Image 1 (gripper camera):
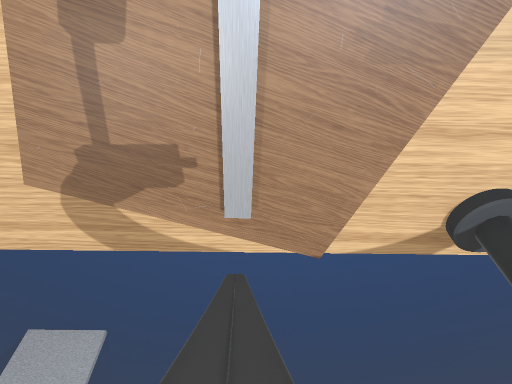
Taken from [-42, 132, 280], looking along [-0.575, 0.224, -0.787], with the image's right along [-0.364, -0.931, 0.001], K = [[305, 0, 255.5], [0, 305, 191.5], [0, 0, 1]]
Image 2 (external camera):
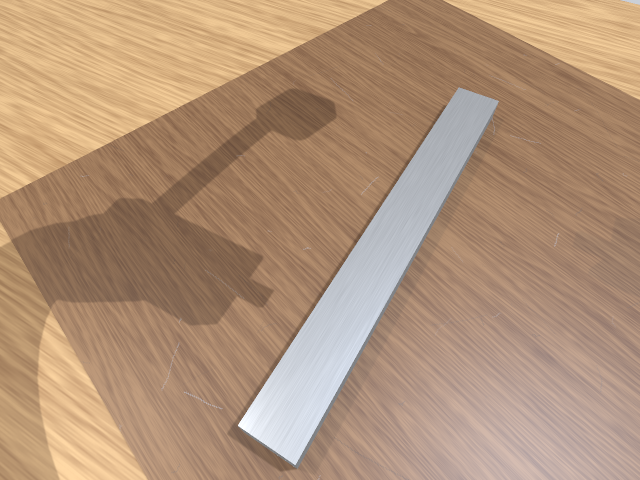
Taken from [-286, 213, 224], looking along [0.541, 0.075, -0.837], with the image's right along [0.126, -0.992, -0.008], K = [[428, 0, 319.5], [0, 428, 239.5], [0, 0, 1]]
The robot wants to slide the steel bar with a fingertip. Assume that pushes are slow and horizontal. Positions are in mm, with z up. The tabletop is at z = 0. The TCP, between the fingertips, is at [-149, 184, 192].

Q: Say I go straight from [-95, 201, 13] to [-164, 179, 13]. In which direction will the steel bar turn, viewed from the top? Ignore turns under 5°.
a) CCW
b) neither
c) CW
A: b
